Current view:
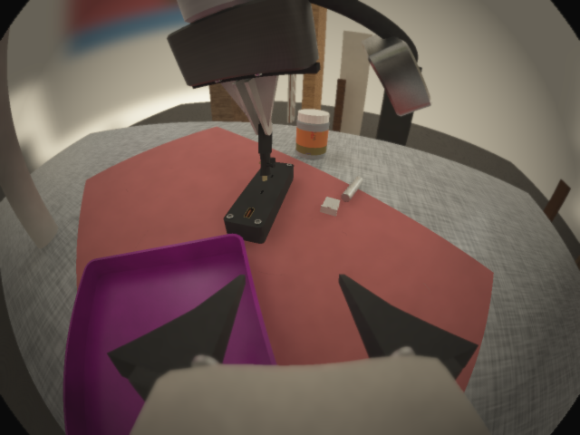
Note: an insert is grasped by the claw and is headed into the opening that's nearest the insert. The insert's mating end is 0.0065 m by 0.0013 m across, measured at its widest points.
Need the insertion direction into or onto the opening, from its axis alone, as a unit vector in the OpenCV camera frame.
[-0.03, 0.76, 0.65]
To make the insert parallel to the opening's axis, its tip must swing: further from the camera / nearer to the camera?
Further
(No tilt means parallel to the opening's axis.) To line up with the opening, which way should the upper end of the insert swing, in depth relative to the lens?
Toward the lens
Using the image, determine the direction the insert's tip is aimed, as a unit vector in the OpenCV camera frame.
[-0.03, 0.90, 0.44]
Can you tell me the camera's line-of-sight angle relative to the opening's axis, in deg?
56°
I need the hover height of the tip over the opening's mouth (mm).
13.7 mm
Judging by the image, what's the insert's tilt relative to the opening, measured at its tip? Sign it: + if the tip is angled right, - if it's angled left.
-2°
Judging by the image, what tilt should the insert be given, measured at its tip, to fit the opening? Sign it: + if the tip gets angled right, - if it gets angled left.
2°
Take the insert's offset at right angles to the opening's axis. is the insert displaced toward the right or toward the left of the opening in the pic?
toward the right
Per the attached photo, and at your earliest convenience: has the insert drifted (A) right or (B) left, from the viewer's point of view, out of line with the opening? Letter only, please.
A
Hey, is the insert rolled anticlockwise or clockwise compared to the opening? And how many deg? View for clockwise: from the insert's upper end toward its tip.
Can't tell exactly from this view: probably between 47° clockwise and 17° anticlockwise. I'd look again from closer, or from another side.
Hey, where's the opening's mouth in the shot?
(261, 192)
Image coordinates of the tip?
(265, 180)
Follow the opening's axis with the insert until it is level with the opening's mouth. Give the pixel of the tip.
(265, 192)
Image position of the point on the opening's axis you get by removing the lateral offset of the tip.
(261, 180)
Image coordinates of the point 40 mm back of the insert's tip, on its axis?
(265, 137)
